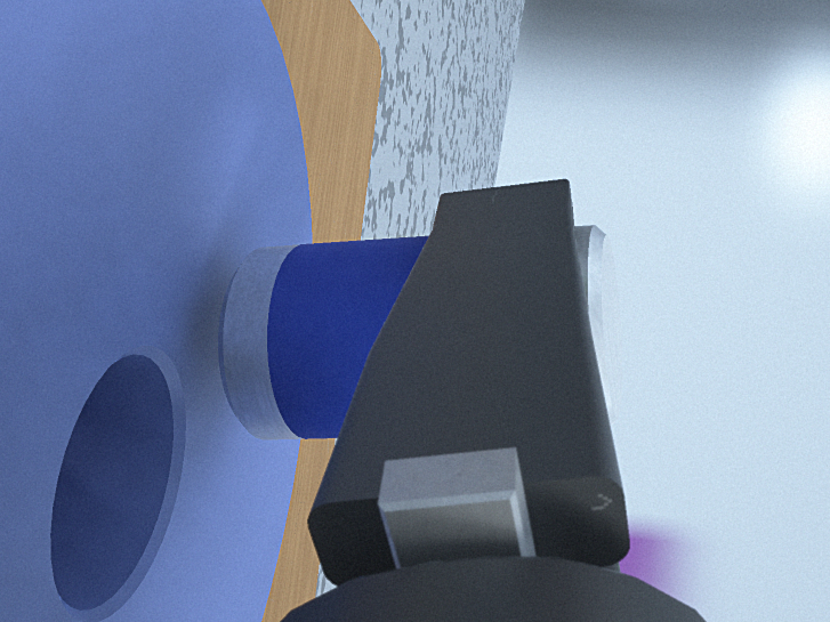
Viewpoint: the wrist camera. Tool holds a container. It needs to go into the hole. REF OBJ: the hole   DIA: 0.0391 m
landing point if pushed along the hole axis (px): [219, 338]
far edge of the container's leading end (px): [294, 349]
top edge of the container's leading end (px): [263, 259]
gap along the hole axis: 7.9 mm
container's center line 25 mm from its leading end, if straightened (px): [386, 354]
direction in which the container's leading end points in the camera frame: [-0.98, 0.07, 0.18]
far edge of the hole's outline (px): [177, 475]
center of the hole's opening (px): [127, 478]
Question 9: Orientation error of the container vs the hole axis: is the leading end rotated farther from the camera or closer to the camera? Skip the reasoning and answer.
farther
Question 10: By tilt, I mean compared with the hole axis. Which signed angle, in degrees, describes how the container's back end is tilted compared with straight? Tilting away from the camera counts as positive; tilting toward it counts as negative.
-7°
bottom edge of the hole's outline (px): [102, 609]
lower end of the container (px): [259, 342]
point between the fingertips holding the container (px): [521, 294]
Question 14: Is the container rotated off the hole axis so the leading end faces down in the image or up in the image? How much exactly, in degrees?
7 degrees down
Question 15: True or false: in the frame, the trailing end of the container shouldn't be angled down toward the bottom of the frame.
False
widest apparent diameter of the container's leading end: 171 px
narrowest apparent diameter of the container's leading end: 76 px
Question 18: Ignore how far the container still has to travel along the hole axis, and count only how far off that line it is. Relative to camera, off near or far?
Far
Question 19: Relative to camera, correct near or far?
Near
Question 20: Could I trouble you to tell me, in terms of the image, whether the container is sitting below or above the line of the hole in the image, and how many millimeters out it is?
Above, 25.2 mm
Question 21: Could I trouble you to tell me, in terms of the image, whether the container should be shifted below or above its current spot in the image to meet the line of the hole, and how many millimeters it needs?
Below, 25.2 mm
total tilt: 10 degrees
